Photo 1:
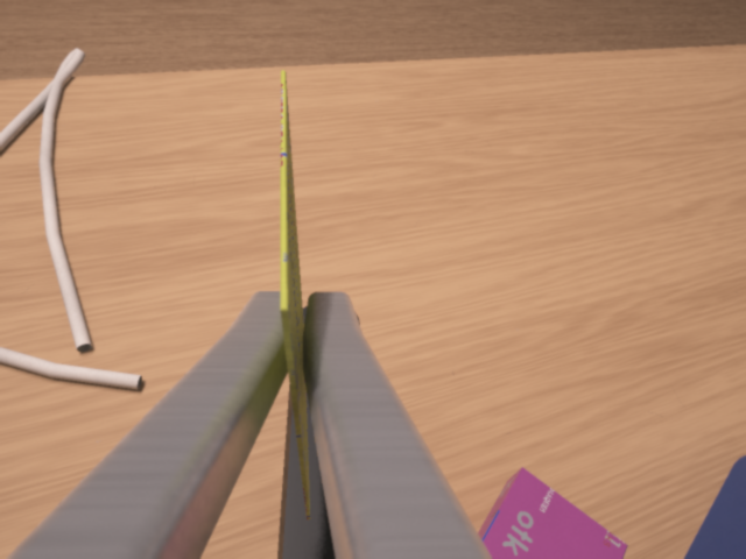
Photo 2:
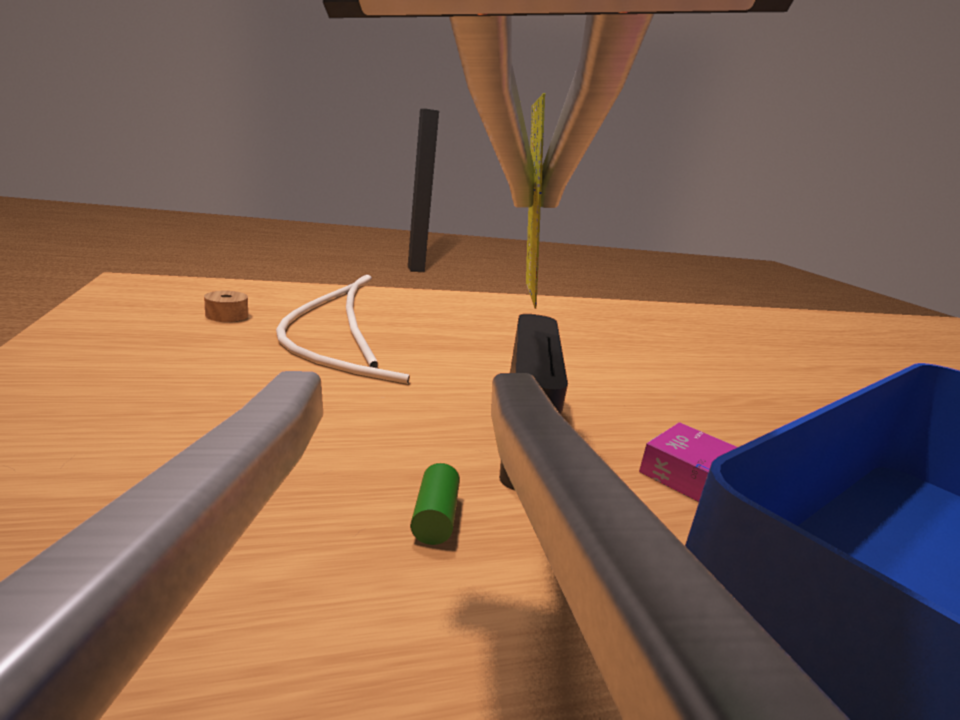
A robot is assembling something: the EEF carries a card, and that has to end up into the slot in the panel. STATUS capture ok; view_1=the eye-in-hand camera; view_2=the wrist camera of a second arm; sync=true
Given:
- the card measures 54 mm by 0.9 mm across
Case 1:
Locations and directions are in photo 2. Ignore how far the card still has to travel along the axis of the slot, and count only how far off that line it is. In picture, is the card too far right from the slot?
No
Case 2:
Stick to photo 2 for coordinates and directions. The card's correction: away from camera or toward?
Toward the camera.
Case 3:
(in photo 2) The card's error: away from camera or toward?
Away from the camera.
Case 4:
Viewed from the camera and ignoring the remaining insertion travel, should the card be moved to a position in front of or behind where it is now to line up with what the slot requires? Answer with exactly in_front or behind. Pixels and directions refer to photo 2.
in_front
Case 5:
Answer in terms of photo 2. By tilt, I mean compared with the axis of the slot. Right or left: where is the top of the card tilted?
left
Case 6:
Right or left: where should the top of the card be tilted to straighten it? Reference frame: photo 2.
right
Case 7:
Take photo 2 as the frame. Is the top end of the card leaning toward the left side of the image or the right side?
Left side
